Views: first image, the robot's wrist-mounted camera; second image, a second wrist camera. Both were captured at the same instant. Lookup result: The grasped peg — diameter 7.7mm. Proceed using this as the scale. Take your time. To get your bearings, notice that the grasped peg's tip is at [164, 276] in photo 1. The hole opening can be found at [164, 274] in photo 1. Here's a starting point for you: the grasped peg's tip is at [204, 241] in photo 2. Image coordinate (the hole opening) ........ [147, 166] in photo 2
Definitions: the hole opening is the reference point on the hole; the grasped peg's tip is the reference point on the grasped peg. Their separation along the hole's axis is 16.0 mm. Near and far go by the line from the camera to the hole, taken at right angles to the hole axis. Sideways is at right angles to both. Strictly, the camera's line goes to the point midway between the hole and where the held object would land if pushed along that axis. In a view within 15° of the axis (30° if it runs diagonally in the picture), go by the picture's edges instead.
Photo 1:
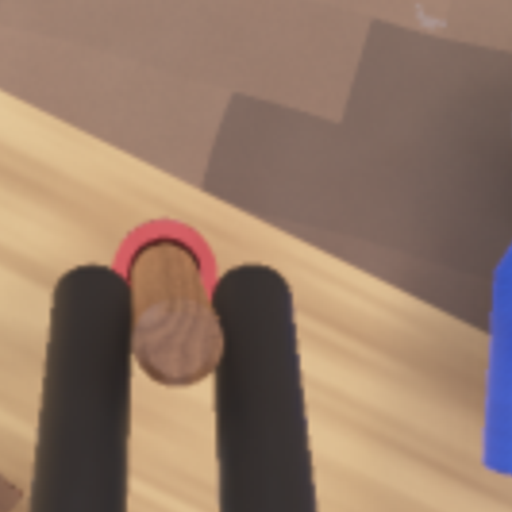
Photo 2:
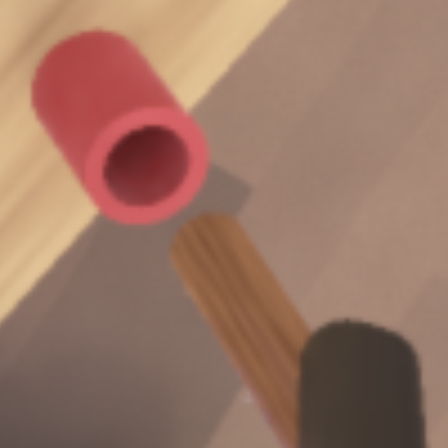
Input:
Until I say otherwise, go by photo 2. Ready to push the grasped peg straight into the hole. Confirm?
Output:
Yes. It's lined up and straight, so guide it straight in.
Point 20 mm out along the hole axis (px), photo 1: [165, 282]
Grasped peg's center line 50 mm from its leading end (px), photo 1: [173, 323]
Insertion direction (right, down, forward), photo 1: [0.00, -0.07, 1.00]
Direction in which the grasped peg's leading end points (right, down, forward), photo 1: [-0.01, -0.10, 0.99]
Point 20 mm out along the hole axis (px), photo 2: [214, 261]
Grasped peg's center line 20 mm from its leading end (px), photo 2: [272, 348]
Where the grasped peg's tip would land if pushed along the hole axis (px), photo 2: [151, 166]
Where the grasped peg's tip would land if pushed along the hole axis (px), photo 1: [164, 270]
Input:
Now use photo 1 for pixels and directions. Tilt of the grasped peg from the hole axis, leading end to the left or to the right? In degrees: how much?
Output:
Left, 1°
